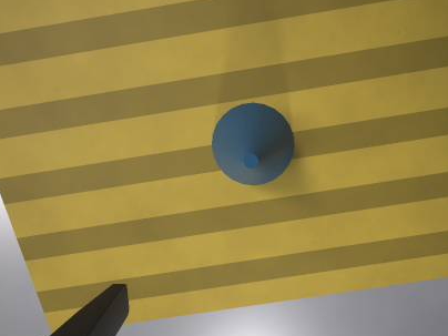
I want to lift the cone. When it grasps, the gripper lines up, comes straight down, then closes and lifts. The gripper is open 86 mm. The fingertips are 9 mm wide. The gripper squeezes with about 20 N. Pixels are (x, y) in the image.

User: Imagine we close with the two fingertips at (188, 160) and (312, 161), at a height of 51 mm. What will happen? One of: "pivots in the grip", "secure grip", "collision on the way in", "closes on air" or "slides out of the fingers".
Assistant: secure grip
